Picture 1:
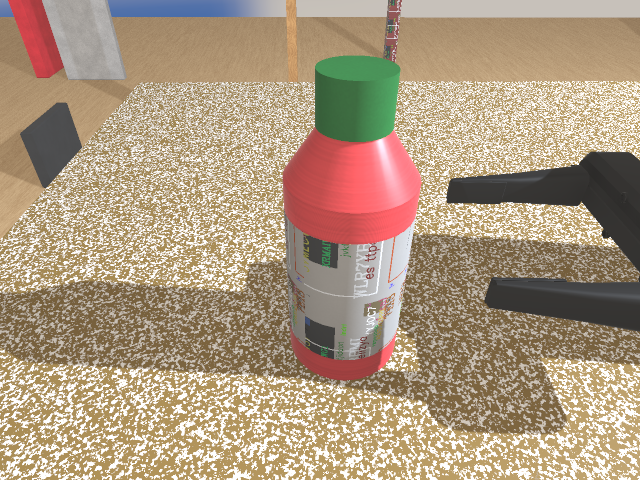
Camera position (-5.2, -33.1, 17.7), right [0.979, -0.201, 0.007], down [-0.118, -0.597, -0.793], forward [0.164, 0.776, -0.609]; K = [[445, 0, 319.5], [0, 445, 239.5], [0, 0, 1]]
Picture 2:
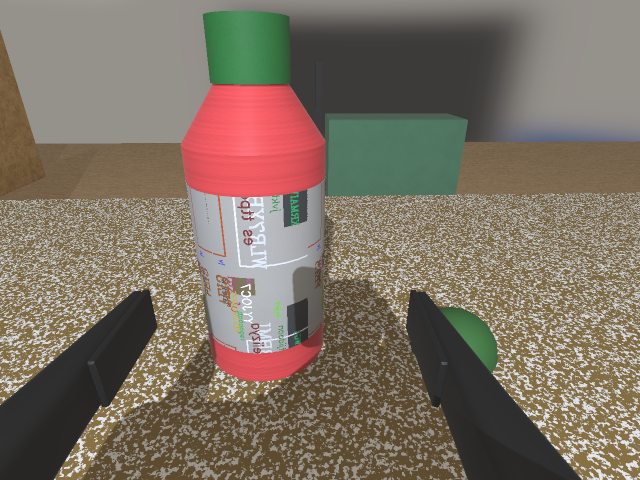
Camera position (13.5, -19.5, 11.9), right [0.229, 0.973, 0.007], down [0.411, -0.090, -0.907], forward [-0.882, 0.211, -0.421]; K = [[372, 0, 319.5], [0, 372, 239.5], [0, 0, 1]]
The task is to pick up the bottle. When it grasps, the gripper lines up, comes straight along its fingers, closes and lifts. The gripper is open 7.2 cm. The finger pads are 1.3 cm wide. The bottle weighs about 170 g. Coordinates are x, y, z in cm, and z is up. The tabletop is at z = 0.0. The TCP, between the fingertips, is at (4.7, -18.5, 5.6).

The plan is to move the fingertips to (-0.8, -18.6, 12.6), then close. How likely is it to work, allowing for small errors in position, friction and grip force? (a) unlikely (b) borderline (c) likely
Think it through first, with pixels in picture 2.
Open fingertips: (139, 42) and (355, 44)
Their height above the table: 12.6 cm
Way in: clear.
The fingers overlap it by 1.3 cm from their tips.
Width at the pads: 2.7 cm
Once gripped, the pads press on it about 5° from head-on.
Weight: about 170 g
Center of mass: (260, 231)
The pads can hold that.
Answer: c

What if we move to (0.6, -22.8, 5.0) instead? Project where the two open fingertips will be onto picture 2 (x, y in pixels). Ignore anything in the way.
(50, 272) and (248, 273)
